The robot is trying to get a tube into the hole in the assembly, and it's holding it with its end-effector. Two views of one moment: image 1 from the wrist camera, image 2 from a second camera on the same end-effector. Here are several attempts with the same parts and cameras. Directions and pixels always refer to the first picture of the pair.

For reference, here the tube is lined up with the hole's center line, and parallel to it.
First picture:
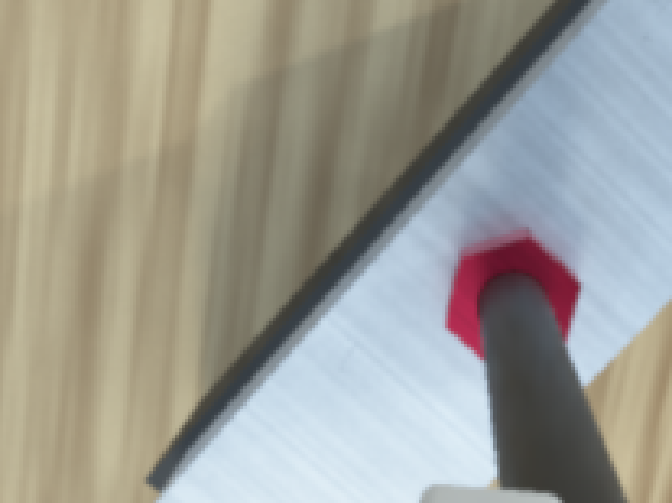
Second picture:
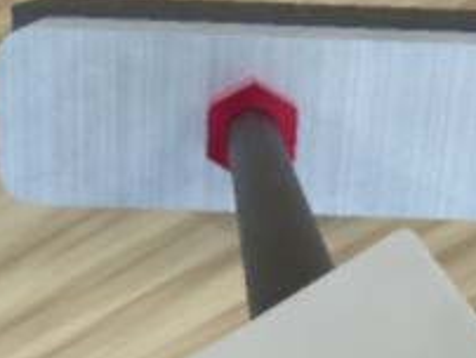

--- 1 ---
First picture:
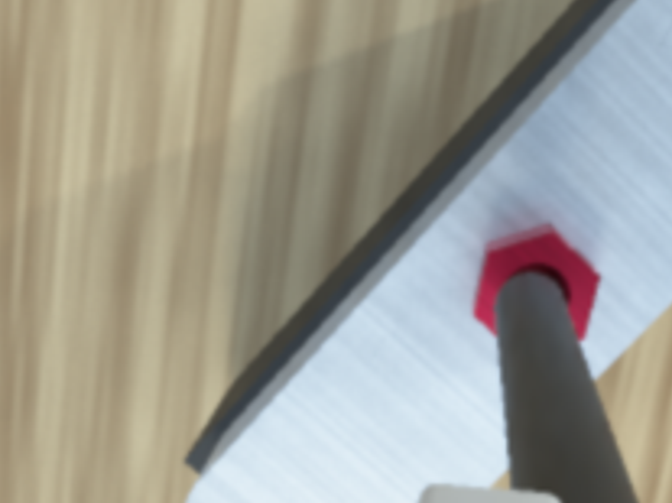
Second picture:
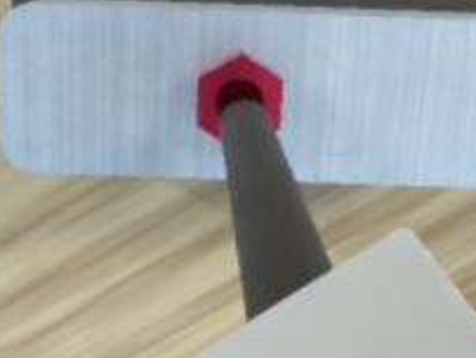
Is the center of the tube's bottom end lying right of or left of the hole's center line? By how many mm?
2 mm left
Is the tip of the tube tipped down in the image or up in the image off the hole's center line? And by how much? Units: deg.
1° down
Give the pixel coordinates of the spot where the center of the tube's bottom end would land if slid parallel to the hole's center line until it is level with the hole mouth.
(523, 289)
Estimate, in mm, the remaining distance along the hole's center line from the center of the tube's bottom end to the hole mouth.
11 mm

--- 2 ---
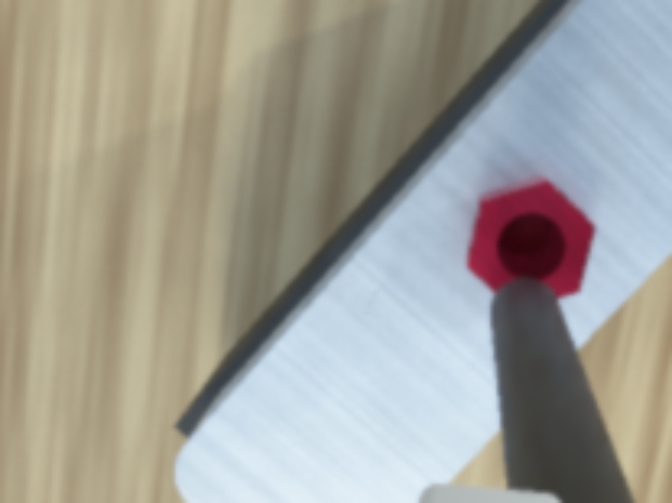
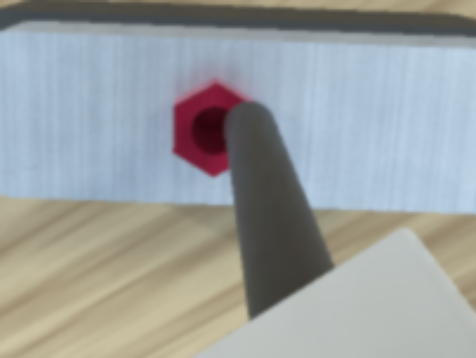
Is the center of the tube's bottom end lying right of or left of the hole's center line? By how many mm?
1 mm left
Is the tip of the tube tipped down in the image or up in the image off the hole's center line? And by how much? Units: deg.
0°
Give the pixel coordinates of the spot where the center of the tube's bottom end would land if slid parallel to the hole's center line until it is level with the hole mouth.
(519, 295)
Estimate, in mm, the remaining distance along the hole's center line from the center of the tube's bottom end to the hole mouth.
11 mm

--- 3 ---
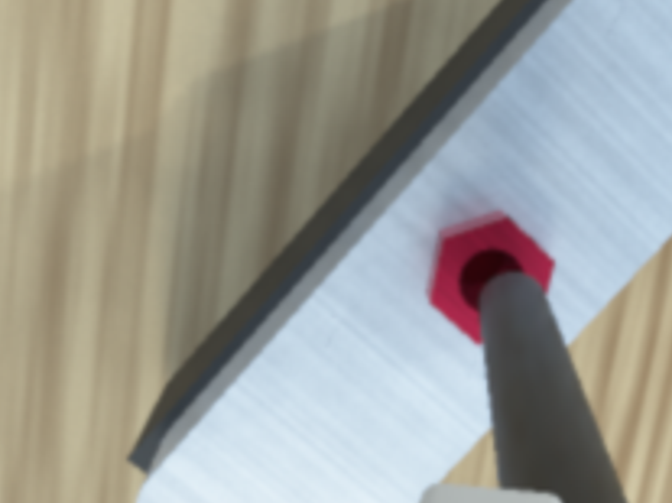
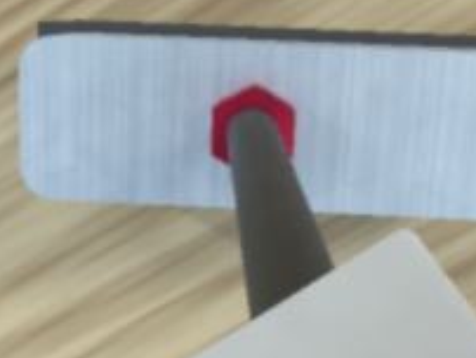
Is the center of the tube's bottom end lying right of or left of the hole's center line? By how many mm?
1 mm right
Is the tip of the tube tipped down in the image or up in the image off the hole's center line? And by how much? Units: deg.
0°
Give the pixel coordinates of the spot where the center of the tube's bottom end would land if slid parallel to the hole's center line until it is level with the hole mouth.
(500, 287)
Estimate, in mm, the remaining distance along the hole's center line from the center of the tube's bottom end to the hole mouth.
12 mm

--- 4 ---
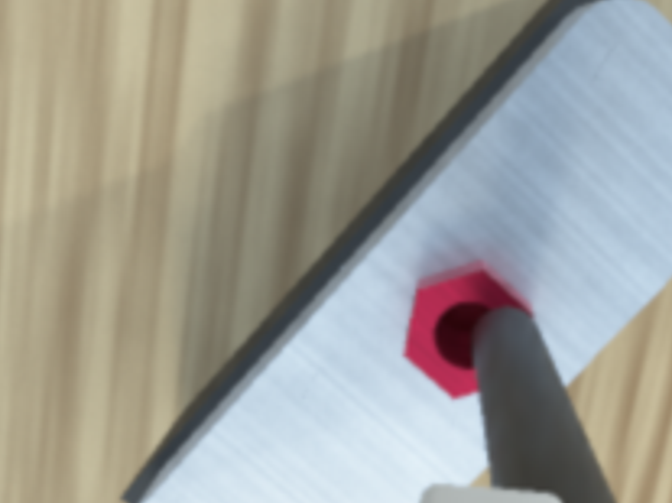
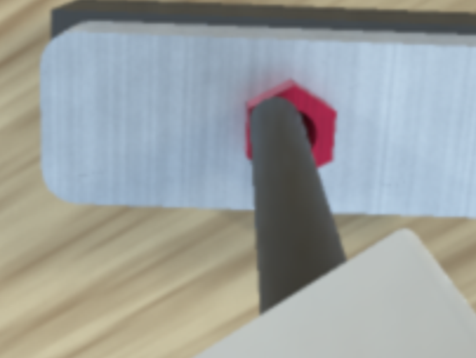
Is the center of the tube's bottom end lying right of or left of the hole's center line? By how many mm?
4 mm right
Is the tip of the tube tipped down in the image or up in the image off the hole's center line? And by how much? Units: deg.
3° down
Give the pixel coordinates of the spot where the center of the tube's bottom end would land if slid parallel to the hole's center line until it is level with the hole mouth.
(504, 332)
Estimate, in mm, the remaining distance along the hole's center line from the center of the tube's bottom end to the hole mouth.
5 mm
